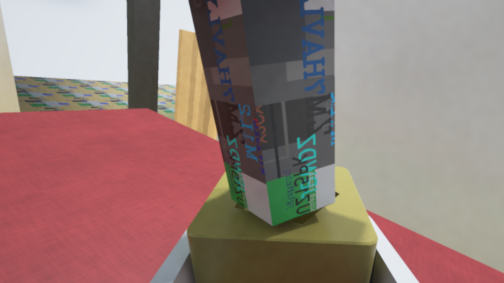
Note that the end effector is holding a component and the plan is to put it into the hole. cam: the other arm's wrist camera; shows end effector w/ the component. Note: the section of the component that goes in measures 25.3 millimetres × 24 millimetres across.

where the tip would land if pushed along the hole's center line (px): [284, 204]
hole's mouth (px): [285, 191]
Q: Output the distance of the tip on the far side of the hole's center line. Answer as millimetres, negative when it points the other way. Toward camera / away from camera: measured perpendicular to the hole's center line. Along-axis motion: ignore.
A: -6.6
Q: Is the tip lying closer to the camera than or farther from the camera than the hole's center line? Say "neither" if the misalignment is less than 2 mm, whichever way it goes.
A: closer
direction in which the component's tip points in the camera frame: [0.08, 0.90, 0.43]
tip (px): [284, 194]
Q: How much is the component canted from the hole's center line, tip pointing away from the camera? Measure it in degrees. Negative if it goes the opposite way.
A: +3
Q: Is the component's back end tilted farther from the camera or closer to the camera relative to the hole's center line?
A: closer
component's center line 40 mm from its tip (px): [265, 12]
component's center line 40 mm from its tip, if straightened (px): [287, 12]
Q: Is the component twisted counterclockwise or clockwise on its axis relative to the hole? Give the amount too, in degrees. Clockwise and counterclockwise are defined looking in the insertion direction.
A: clockwise, 26 degrees
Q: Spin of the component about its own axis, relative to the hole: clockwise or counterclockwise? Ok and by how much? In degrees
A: clockwise, 26 degrees
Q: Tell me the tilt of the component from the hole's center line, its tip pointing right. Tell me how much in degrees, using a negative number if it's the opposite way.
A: +6
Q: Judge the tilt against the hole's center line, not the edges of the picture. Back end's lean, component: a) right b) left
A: b
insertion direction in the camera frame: [-0.02, 0.92, 0.39]
